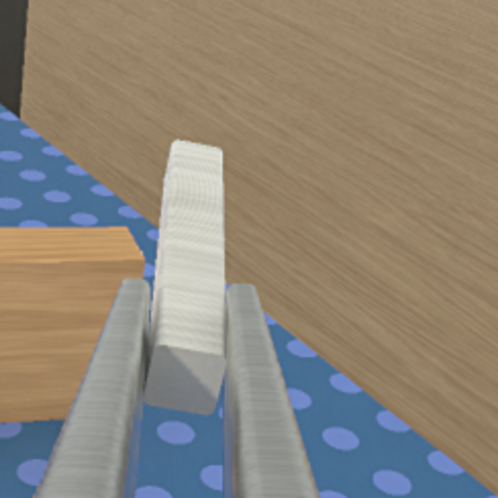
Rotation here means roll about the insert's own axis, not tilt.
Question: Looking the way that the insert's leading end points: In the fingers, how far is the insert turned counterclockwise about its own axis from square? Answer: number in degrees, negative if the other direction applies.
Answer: -9
